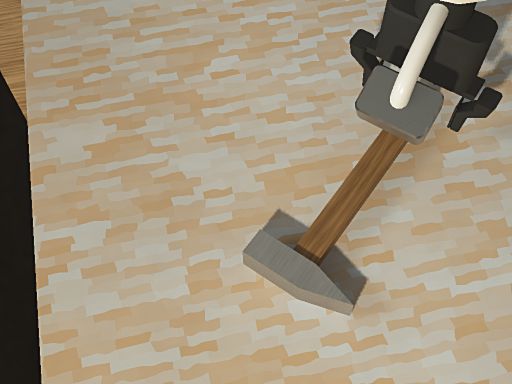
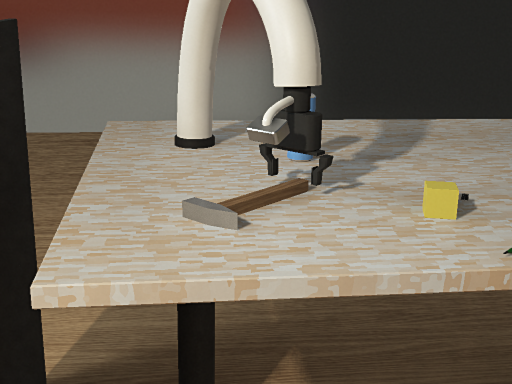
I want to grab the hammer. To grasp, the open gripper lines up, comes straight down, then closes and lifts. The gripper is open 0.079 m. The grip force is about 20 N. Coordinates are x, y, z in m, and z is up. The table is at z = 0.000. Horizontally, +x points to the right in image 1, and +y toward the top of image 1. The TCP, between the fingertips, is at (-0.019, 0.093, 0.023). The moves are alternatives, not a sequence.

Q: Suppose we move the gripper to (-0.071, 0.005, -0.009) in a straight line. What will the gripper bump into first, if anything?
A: The table

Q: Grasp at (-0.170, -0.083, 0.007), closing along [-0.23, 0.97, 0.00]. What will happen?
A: It slips out as the fingers close.

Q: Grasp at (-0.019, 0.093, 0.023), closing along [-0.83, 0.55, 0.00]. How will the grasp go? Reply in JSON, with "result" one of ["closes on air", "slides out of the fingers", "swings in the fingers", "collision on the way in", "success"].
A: {"result": "closes on air"}

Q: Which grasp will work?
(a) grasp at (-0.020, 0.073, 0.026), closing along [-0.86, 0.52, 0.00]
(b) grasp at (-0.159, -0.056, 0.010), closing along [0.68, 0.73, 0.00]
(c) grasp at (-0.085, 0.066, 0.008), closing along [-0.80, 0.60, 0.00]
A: (b)
